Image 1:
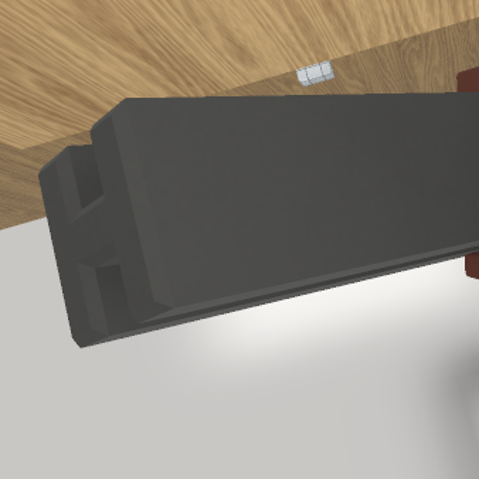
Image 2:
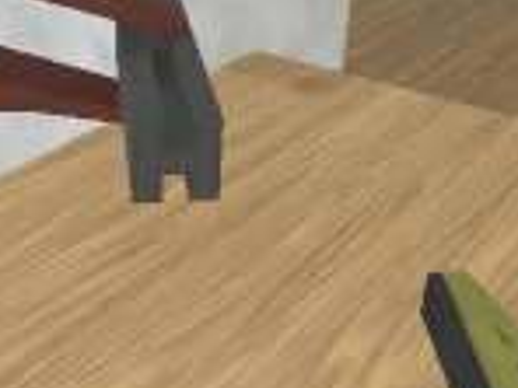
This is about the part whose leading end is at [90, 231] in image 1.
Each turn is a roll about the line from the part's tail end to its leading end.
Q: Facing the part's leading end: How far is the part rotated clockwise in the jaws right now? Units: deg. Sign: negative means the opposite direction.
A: -17.8
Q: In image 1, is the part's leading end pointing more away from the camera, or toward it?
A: Toward
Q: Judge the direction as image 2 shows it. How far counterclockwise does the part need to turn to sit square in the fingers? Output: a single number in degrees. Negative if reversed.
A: -17.8
